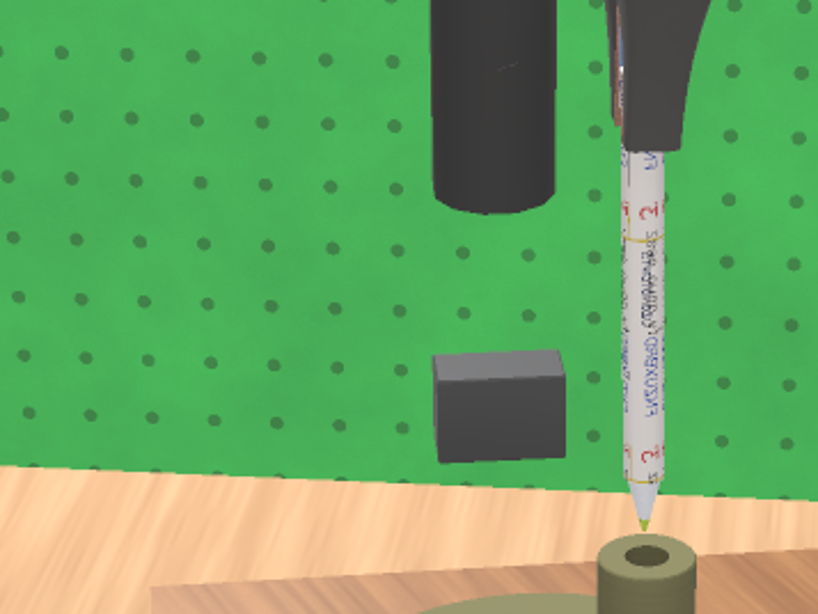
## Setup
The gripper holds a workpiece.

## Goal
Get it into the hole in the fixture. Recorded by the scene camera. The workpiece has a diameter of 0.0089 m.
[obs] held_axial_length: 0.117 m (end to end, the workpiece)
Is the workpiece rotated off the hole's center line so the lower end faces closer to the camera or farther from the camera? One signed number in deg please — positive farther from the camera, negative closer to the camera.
0

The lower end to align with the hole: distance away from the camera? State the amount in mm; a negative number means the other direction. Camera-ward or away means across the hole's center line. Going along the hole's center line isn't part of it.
0

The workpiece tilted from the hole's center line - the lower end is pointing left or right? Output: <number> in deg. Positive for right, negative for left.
+1

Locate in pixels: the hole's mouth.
(647, 556)

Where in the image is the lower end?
(644, 530)

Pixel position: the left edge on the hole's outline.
(624, 555)

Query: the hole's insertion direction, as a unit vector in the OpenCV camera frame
[0.02, 0.88, 0.48]

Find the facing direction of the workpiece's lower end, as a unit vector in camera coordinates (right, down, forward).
[0.03, 0.88, 0.47]

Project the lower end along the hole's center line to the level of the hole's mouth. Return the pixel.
(643, 556)

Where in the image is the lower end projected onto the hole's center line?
(647, 530)
